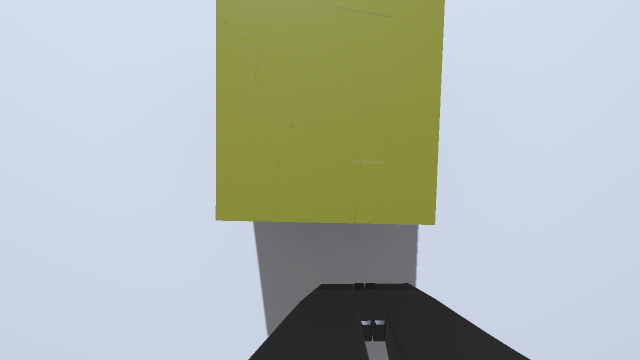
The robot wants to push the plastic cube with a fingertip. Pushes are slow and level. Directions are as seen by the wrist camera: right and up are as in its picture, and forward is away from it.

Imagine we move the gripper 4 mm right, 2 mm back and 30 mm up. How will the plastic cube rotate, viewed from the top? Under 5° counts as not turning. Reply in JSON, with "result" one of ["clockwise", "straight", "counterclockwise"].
{"result": "counterclockwise"}
